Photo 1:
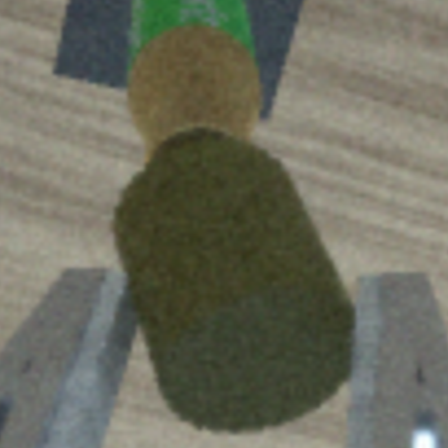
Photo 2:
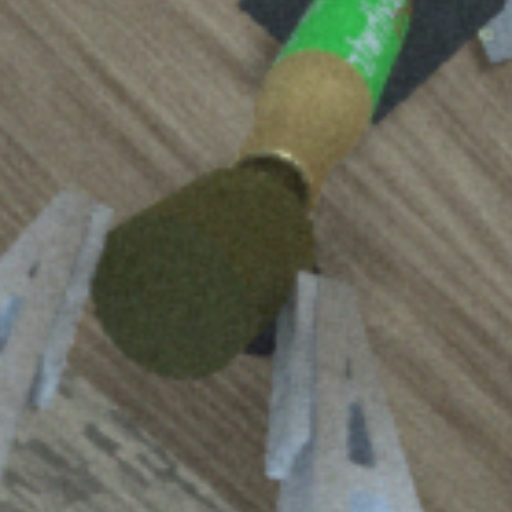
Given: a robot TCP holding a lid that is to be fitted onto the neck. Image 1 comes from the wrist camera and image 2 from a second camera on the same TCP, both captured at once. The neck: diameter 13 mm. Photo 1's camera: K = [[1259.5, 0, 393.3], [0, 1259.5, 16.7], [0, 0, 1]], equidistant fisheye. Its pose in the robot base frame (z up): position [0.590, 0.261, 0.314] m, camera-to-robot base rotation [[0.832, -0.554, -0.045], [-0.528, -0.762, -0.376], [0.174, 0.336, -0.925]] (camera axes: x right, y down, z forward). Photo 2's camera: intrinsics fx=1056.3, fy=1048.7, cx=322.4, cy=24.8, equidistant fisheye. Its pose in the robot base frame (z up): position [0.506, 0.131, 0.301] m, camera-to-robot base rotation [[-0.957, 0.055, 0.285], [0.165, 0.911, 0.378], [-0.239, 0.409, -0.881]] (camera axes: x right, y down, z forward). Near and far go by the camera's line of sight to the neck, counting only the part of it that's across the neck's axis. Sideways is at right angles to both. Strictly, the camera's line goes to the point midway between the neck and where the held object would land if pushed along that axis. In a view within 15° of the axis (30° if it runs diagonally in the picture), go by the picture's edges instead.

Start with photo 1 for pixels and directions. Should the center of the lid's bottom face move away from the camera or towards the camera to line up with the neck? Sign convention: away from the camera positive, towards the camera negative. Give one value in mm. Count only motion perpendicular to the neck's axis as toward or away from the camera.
1.1

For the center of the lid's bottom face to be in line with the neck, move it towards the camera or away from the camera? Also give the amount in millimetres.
Away, 1.1 mm

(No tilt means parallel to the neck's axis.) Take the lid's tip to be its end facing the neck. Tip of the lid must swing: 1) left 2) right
2

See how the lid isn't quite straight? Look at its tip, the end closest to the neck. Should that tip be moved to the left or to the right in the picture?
Right

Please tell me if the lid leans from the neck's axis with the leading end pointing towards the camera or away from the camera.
Towards
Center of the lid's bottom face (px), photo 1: (204, 214)
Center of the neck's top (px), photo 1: (200, 177)
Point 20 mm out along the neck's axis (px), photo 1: (208, 267)
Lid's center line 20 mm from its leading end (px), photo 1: (257, 347)
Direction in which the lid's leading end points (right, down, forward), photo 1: [-0.36, -0.52, 0.78]
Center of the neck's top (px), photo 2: (270, 189)
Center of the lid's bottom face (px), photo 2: (243, 239)
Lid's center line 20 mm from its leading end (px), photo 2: (175, 293)
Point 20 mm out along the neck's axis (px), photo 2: (224, 276)
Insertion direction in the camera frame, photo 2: [0.24, -0.41, 0.88]
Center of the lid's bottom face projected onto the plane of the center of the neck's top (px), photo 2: (267, 195)
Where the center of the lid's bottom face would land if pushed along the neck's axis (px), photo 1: (200, 169)
